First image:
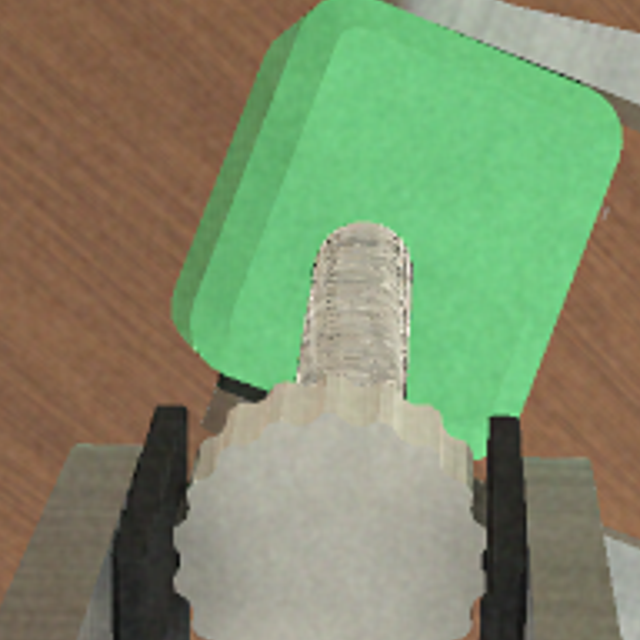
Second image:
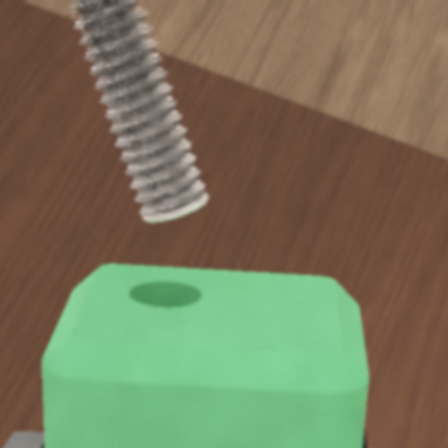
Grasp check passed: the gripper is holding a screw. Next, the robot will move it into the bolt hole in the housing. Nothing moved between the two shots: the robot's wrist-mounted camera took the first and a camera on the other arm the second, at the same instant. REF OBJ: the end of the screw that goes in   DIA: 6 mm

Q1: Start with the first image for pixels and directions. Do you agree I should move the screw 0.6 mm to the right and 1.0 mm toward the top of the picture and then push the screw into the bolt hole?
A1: Not yet. That move goes the wrong way. Tilt the screw's rear end 9 deg to the right and 18 deg toward the top of the picture, pivoting on its leading end. Shift the screw 0.6 mm to the right and 1.0 mm toward the bottom of the picture. Then push it straight in.
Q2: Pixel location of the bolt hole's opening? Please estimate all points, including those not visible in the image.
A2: (360, 279)
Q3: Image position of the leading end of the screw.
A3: (364, 265)
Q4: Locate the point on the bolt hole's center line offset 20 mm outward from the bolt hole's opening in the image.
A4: (403, 288)
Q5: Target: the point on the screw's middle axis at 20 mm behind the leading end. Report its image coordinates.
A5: (350, 389)
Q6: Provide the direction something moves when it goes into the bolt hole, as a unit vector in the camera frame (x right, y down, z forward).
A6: [-0.21, -0.07, 0.97]
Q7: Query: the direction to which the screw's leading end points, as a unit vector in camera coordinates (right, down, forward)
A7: [-0.05, -0.38, 0.93]
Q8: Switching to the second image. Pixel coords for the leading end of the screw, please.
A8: (176, 209)
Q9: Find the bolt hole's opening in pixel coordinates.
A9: (165, 294)
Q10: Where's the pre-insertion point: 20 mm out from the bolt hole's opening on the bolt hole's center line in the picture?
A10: (169, 55)
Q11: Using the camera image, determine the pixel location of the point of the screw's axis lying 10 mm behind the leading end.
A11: (135, 93)
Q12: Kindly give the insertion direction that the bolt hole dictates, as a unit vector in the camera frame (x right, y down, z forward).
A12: [-0.07, 0.89, 0.44]
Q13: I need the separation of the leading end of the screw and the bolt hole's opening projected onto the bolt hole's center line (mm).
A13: 7.2
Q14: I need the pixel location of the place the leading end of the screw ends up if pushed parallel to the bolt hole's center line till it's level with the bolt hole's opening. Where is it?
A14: (174, 290)
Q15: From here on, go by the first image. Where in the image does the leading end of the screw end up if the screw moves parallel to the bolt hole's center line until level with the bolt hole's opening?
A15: (350, 263)
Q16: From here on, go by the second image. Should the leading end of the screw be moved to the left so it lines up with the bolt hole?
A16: yes
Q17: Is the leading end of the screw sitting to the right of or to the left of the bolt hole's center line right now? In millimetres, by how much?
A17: 0.8 mm right
